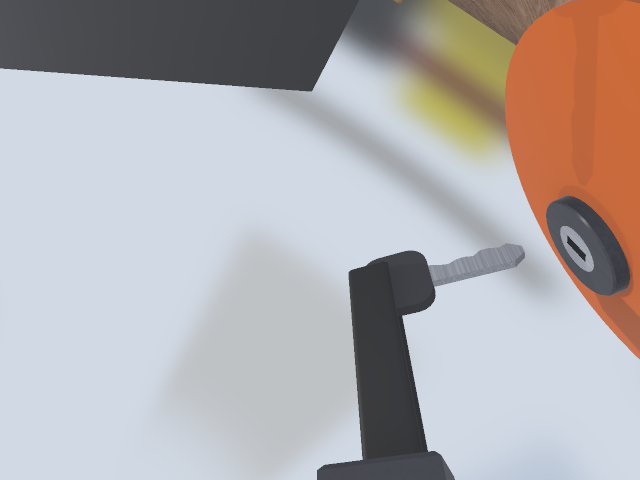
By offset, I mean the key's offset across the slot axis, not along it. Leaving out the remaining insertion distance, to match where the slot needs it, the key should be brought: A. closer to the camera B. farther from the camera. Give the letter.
A
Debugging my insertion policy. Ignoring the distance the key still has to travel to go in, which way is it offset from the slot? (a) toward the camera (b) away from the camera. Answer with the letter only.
b
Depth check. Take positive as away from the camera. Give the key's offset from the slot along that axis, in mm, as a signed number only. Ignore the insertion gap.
+2.8
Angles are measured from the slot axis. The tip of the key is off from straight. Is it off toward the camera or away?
toward
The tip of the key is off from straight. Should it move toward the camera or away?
away
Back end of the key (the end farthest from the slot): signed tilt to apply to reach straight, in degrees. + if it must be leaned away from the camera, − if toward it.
-2.5°
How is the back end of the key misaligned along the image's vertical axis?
Tilted up
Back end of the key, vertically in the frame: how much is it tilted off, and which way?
9.3°, up
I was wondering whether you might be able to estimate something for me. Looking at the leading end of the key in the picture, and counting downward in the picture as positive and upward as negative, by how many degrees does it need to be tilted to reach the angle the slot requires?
-9.3°
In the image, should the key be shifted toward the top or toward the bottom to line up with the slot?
Toward the bottom
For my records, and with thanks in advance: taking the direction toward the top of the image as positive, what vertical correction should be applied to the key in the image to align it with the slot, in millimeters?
-4.2 mm
